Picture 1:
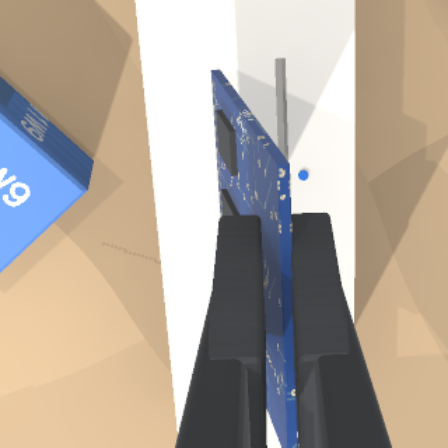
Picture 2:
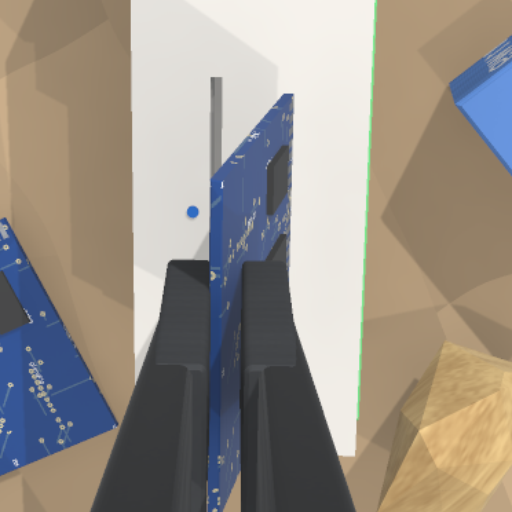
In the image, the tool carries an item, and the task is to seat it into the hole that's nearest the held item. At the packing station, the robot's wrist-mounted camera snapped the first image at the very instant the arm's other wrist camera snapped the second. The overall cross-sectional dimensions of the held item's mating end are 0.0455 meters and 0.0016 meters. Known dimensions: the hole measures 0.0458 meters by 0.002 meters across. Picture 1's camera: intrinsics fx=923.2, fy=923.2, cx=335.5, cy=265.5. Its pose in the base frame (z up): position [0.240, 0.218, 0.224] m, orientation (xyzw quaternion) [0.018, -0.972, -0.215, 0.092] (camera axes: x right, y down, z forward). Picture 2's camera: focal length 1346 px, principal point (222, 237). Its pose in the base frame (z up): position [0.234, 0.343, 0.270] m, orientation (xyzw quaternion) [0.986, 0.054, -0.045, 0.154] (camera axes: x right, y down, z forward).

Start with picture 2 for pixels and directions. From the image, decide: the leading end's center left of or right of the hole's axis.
Right
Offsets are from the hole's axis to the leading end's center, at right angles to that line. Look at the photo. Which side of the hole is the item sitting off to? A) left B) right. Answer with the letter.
B
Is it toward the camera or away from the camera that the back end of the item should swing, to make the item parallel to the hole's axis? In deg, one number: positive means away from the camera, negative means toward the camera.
-1.7
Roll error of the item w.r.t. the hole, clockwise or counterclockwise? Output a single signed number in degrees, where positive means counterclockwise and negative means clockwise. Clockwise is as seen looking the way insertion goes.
-0.1
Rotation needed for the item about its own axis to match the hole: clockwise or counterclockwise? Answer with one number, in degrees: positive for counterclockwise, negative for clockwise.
0.1
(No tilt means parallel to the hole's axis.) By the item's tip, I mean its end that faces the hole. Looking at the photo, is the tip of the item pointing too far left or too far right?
It's pointing too far right.
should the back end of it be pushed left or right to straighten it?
right
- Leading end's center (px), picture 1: (222, 192)
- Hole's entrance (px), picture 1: (284, 176)
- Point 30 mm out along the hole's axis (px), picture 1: (305, 237)
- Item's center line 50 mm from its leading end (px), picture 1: (284, 315)
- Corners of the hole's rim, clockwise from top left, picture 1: (274, 58), (285, 58), (292, 281), (282, 282)
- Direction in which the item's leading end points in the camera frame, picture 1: [-0.27, -0.41, 0.87]
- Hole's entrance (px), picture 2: (215, 212)
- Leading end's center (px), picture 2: (285, 232)
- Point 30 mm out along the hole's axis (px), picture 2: (192, 270)
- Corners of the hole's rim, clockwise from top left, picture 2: (210, 77), (222, 77), (219, 339), (208, 339)
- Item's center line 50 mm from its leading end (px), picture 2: (219, 347)
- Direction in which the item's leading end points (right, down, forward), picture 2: [0.21, -0.30, 0.93]
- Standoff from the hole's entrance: 7.9 mm
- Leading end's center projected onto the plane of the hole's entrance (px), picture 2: (288, 218)
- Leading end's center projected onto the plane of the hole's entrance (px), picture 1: (220, 177)
